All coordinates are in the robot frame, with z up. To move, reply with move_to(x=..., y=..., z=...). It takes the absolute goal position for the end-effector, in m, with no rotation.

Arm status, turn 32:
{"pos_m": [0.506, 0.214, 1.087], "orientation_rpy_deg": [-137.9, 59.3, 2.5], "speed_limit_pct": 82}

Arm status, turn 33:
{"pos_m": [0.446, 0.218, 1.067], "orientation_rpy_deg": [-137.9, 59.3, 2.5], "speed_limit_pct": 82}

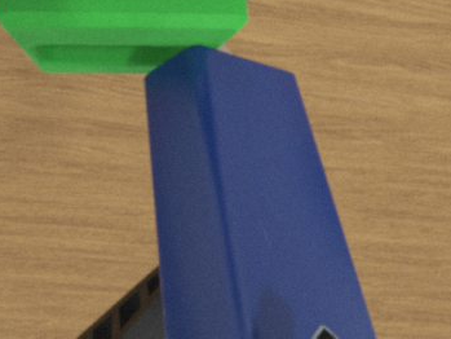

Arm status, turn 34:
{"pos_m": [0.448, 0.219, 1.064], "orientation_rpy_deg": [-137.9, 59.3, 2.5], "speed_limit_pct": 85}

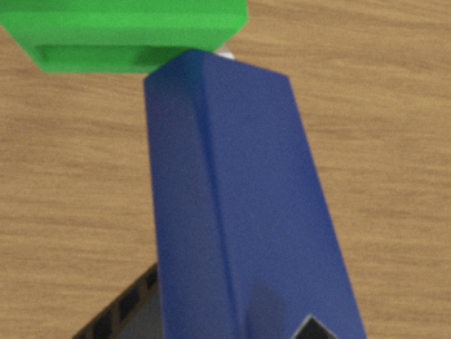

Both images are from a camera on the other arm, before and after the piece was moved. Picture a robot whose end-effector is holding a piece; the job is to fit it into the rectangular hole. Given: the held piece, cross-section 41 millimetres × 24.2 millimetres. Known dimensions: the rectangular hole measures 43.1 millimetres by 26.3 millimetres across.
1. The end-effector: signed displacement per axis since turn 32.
[-0.058, 0.005, -0.023]
